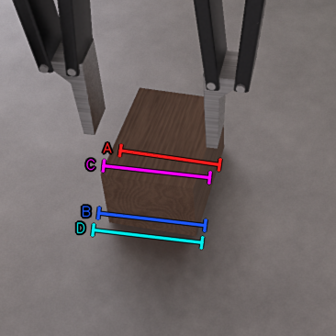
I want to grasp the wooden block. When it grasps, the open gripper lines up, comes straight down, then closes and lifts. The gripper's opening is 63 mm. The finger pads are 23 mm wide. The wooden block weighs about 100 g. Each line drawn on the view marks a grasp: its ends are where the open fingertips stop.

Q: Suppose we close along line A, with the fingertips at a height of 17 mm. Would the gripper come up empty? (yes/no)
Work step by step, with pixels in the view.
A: Open fingertips: [120, 150] and [219, 164]
Way in: clear.
The fingers overlap it by 25 mm from their tips.
Width at the pads: 53 mm
Once gripped, the pads press on it head-on.
Weight: about 100 g
Center of mass: [167, 159], 6 mm horizontally from the middle of where it's gripped
The pads can hold that.
Answer: no
